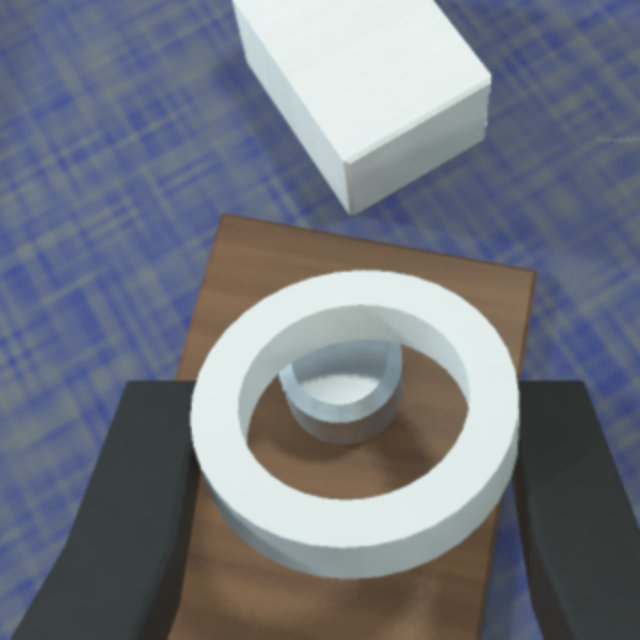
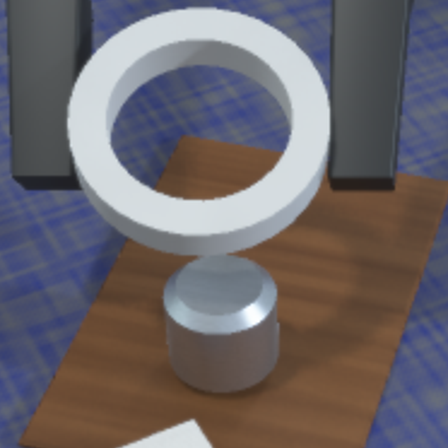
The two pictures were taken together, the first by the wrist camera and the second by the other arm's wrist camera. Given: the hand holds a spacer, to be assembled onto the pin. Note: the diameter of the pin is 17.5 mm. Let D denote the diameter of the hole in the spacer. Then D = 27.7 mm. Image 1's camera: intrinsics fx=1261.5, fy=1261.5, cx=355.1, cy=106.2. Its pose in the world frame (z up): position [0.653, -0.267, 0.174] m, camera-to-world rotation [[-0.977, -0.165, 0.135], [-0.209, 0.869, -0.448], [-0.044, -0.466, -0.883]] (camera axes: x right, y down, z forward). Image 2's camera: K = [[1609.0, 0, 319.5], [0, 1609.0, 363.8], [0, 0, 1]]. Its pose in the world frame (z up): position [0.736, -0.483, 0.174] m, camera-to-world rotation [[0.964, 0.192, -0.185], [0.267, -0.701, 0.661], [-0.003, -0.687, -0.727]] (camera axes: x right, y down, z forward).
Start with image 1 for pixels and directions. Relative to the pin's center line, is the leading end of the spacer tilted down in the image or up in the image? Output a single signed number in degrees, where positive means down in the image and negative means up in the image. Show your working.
Leading end at (358, 430)
10 mm back along its center line: (350, 381)
If it were straight, that would be at (355, 409)
The difference has a component of 29.8 px up in the image
At about 8.51 px/mm, that's 29.8 / 8.51 = 3.5 mm
Its back end leans asin(3.5 / 10) = 20° that way, so its leading end points down in the image
Answer: 20
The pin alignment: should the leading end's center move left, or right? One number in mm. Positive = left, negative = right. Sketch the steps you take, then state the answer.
Leading end at (358, 430), pin at (339, 356)
Gap along the axis ≈ 16.1 mm
Pushed straight on, it lands at (363, 459)
Its miss has a component of 25.0 px right
Scale that way ≈ 7.32 px/mm
Offset = 25.0 / 7.32 = 3.4 mm
Answer: 3.4
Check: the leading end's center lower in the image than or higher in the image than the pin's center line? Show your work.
Leading end at (358, 430), pin at (339, 356)
Gap along the axis ≈ 16.1 mm
Pushed straight on, it lands at (363, 459)
Its miss has a component of 103.2 px down in the image
Scale that way ≈ 7.29 px/mm
Offset = 103.2 / 7.29 = 14.2 mm
Answer: lower
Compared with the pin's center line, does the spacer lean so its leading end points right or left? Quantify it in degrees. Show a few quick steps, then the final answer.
Leading end at (358, 430)
10 mm back along its center line: (350, 381)
If it were straight, that would be at (355, 409)
The difference has a component of 4.8 px left
At about 8.58 px/mm, that's 4.8 / 8.58 = 0.6 mm
Its back end leans asin(0.6 / 10) = 3° that way, so its leading end points right
Answer: 3 deg right
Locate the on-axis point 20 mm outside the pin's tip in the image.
(330, 309)
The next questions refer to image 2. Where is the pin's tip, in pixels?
(219, 284)
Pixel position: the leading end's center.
(201, 142)
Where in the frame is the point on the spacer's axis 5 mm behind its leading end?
(200, 125)
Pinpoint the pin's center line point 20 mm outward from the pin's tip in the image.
(212, 184)
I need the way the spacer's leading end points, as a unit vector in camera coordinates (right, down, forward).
[-0.03, 0.39, 0.92]
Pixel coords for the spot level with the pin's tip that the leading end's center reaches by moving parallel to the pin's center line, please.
(207, 222)
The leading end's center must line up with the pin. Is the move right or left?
right
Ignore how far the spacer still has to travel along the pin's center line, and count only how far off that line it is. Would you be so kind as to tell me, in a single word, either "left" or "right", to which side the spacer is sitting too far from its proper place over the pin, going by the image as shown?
left
